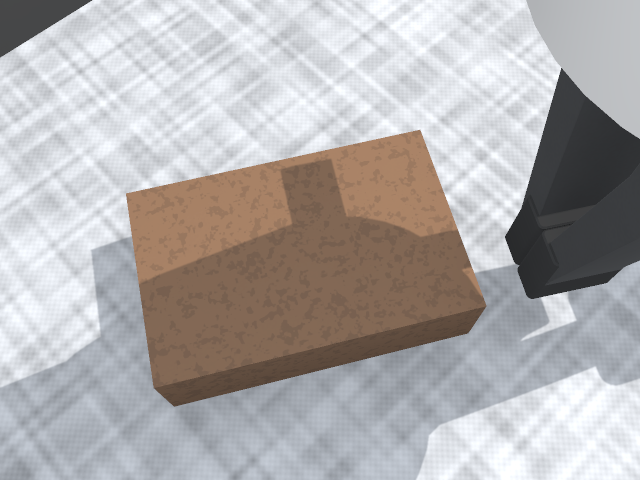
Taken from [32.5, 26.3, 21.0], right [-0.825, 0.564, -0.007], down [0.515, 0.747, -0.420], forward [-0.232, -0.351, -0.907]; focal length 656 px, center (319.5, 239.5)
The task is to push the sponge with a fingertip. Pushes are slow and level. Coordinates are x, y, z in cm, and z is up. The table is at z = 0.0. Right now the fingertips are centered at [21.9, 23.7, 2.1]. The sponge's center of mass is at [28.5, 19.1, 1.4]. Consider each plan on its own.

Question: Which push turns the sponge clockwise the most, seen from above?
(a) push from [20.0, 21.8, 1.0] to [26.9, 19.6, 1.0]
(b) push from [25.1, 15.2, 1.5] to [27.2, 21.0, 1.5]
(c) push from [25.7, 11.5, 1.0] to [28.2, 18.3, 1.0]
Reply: (b)
